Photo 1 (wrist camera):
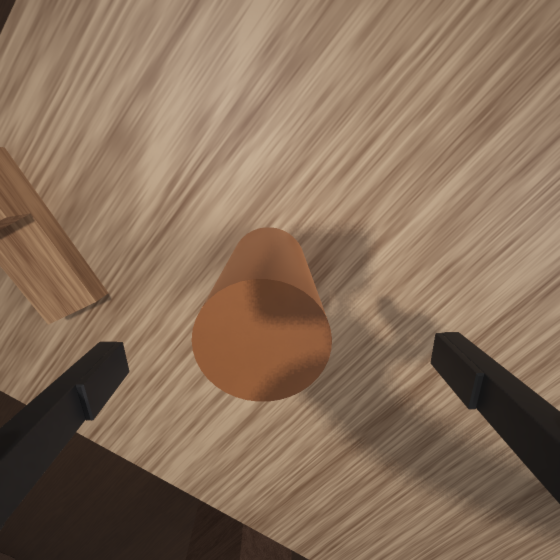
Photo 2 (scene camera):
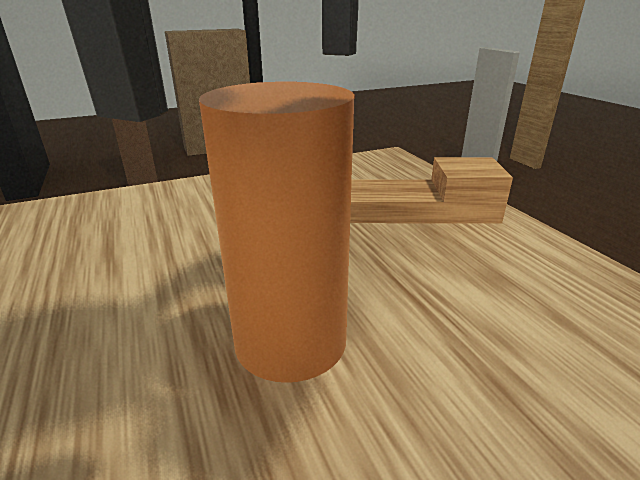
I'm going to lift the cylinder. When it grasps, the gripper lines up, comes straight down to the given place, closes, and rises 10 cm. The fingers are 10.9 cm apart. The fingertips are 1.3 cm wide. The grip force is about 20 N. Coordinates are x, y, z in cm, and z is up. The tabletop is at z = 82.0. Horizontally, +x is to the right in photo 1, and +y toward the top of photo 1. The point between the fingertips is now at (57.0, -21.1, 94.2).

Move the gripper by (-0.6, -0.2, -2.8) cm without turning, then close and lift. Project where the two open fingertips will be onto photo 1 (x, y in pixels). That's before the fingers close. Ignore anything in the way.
(142, 324) and (386, 318)

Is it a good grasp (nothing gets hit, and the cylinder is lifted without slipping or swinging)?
Yes

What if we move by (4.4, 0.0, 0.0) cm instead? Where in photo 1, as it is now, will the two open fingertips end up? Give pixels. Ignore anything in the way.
(251, 355) and (554, 347)

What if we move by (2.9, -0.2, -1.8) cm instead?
(218, 335) and (478, 328)
